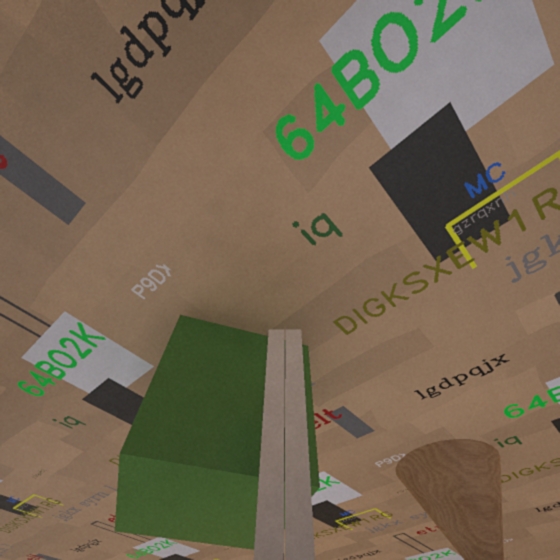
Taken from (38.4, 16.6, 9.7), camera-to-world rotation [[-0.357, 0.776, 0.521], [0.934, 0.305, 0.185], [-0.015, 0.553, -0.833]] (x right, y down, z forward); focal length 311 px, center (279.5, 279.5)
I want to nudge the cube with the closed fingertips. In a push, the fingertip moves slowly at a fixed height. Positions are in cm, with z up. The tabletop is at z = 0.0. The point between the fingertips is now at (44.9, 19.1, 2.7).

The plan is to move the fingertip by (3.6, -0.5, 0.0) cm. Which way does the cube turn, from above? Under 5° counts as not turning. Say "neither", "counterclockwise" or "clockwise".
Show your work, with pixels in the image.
The push goes from (284, 341) to (237, 403).
In the image, it goes mostly down.
The center of mass is at (221, 429).
The push's line passes through the center of mass.
Pushing down, through the center of mass, slides it with almost no turn.
Answer: neither

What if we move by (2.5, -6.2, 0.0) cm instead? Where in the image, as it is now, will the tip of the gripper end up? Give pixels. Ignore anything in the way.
(72, 342)

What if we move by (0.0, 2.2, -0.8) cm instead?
(344, 340)

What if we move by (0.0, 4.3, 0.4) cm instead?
(408, 384)
